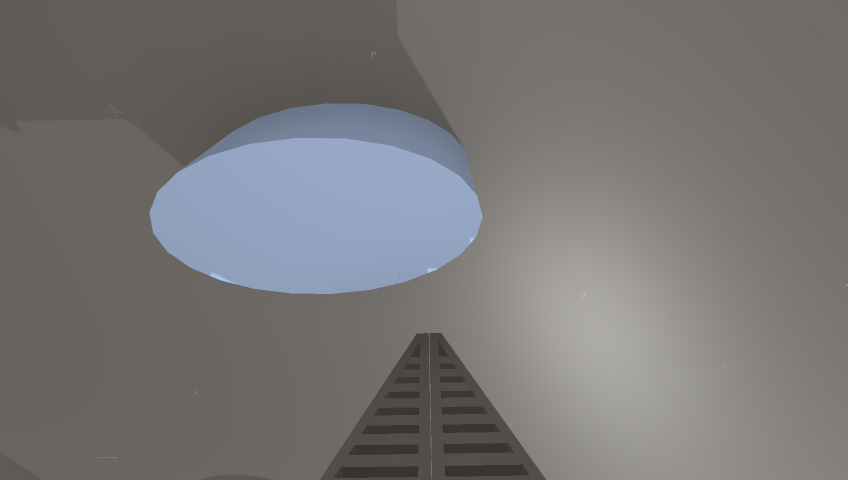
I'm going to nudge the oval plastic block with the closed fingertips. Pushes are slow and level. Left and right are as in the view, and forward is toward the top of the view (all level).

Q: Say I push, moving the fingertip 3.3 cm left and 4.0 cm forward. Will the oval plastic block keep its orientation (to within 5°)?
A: No.

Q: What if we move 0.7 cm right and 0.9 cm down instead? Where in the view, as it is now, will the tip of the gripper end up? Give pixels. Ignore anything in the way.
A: (447, 321)

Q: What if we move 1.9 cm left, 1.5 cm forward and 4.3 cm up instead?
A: (345, 434)
